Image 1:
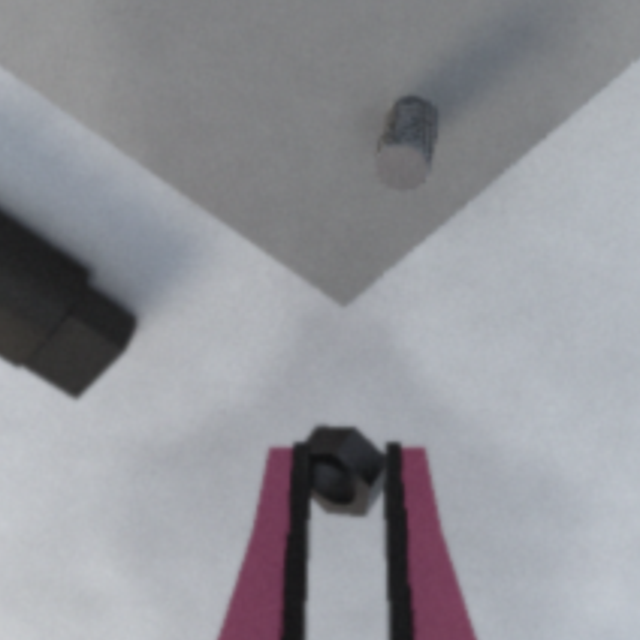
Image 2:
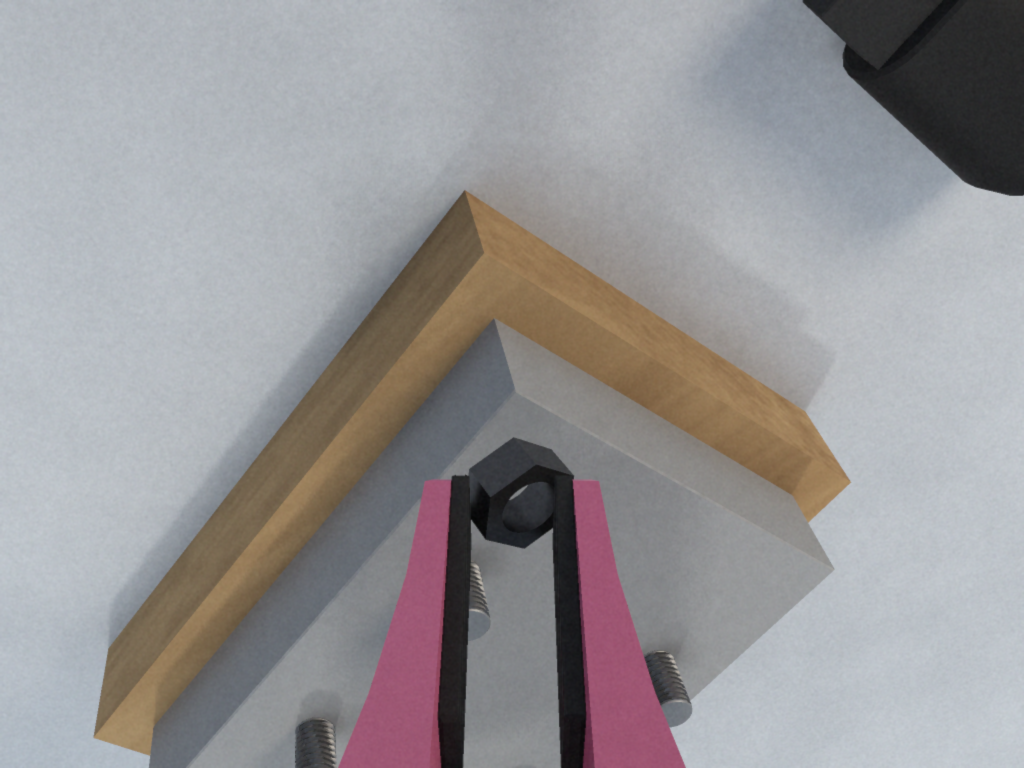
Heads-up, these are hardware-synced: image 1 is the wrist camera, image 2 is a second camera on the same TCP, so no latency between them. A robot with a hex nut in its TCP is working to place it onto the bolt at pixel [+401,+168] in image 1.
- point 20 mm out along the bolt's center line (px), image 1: (373, 294)
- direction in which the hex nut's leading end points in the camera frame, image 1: [0.46, -0.60, 0.65]
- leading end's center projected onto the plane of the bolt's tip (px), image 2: (490, 415)
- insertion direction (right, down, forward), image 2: [-0.16, -0.56, 0.81]
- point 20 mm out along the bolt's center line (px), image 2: (491, 753)
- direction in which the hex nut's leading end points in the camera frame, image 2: [-0.46, -0.53, 0.71]
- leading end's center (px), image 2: (507, 478)
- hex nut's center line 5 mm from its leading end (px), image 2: (529, 507)

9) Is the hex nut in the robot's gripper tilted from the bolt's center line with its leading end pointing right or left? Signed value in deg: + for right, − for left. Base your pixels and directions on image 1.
18

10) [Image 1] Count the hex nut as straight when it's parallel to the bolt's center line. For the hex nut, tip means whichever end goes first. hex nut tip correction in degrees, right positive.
-18
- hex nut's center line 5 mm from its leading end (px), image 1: (331, 484)

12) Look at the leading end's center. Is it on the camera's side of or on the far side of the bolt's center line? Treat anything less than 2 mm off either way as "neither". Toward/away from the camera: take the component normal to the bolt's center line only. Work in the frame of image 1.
far side

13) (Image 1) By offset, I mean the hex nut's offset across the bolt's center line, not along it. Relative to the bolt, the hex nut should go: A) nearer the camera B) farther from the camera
A
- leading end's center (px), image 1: (351, 455)
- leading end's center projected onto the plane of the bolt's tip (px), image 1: (366, 387)
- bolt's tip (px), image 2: (468, 626)

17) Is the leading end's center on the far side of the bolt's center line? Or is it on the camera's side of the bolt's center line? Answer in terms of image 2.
camera's side
